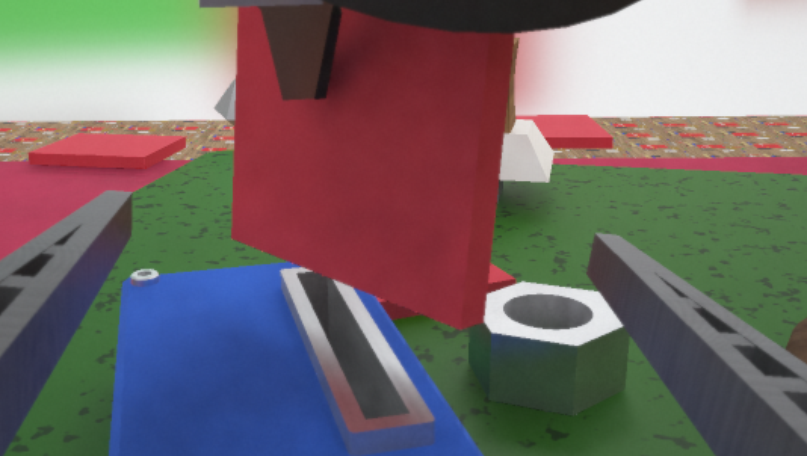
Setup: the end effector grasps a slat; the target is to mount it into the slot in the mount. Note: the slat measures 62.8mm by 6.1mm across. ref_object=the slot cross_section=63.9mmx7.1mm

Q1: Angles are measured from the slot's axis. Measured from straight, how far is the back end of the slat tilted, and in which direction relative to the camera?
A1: 4°, away from the camera

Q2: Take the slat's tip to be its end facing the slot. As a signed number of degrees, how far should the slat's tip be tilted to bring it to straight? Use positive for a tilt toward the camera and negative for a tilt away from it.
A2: -4°

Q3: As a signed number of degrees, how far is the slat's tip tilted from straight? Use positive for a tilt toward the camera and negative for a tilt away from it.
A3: +4°

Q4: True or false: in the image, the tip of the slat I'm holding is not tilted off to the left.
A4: False

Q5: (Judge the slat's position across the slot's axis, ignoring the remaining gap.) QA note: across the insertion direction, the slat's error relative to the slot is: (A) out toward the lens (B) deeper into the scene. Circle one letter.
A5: B

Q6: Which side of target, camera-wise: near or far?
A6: Far.

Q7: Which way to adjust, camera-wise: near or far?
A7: Near.
